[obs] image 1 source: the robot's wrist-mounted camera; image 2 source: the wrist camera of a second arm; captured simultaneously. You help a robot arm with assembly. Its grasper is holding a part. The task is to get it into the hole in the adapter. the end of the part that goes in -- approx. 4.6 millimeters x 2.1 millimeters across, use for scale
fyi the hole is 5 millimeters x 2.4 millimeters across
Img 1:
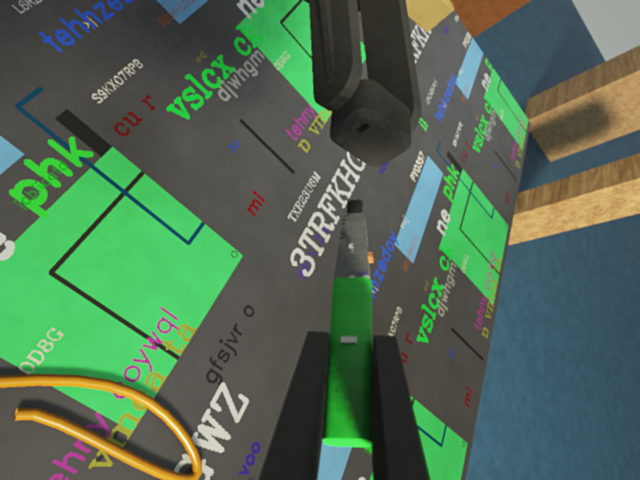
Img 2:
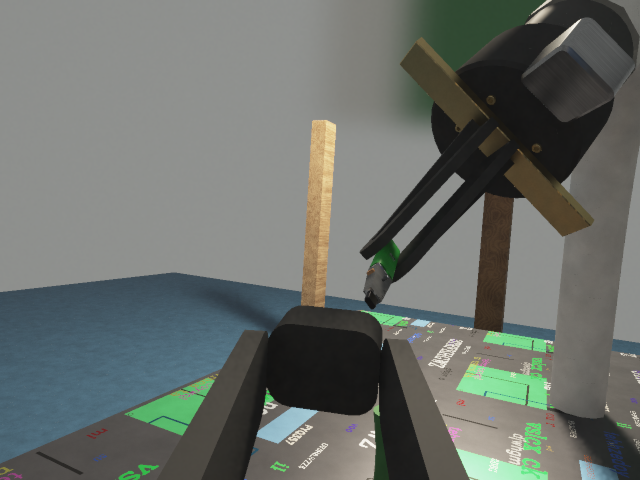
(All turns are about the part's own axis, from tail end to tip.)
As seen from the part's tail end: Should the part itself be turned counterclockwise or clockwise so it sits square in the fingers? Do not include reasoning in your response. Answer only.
Clockwise

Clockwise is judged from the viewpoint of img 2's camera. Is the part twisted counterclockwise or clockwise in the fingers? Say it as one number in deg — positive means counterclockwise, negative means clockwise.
-9

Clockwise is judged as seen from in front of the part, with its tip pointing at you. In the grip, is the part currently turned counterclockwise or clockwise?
Clockwise
